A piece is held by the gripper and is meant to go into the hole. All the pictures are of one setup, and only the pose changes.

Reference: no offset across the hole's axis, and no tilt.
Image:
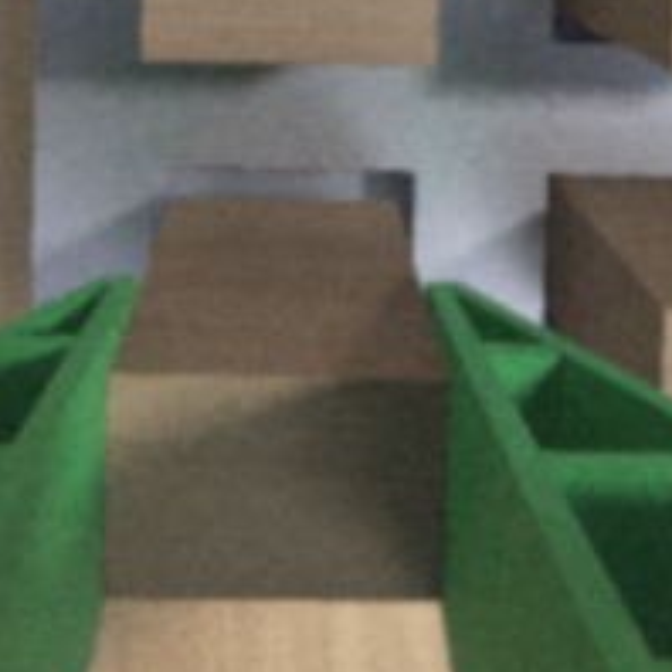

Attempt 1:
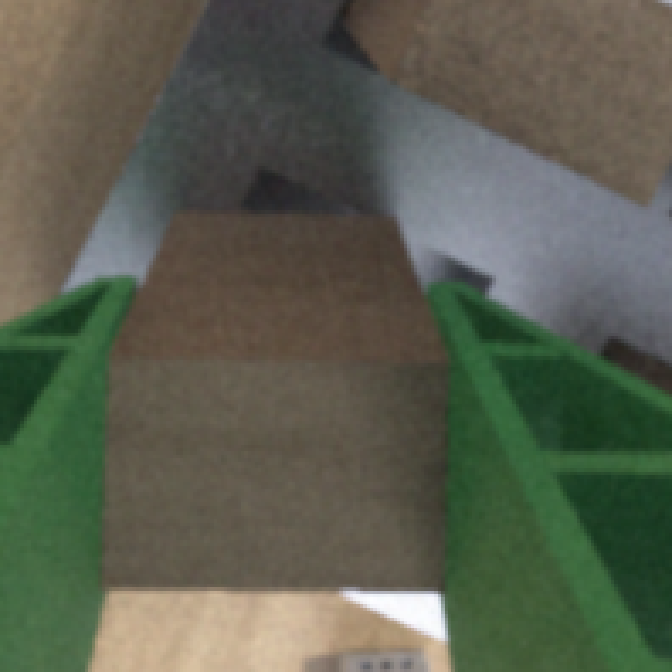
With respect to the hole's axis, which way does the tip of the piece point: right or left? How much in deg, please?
right, 3°
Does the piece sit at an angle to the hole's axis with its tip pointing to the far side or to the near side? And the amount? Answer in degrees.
far side, 3°
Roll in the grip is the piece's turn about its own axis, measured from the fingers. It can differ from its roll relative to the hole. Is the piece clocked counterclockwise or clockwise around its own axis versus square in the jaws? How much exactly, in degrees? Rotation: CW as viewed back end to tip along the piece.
0°
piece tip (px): [284, 288]
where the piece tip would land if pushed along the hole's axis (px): [283, 284]

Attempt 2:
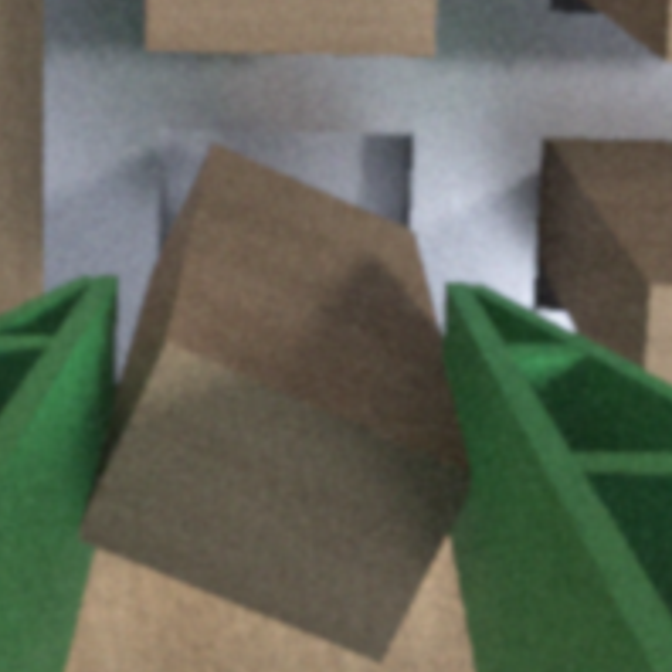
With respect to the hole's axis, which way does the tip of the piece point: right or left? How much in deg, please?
0°
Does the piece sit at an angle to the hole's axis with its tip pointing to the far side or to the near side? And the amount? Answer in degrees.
0°
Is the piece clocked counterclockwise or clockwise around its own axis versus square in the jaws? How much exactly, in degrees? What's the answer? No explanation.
clockwise, 23°
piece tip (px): [283, 251]
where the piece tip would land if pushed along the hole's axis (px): [283, 222]
